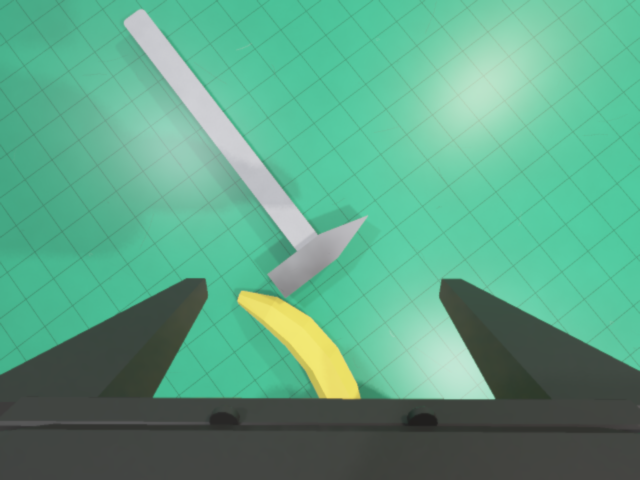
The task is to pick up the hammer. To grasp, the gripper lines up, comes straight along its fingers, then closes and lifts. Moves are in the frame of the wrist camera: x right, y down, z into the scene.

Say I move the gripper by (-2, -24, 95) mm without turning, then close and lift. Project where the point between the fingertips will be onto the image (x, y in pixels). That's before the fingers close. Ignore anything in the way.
(319, 231)

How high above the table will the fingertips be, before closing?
15 mm

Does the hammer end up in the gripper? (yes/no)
no
